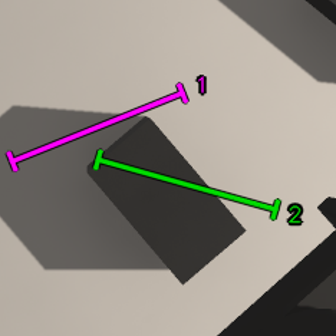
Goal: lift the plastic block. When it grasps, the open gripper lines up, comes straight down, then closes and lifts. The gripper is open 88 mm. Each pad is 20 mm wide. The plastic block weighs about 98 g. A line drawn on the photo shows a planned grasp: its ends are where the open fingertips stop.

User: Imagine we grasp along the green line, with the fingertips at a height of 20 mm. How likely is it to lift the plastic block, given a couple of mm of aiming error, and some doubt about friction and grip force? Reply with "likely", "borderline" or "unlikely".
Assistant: unlikely
